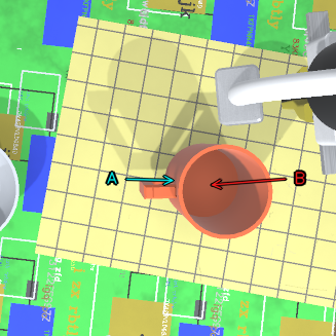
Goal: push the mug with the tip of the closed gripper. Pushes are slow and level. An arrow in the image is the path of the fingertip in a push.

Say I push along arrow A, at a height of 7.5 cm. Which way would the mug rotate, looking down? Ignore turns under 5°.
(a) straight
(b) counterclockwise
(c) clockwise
a
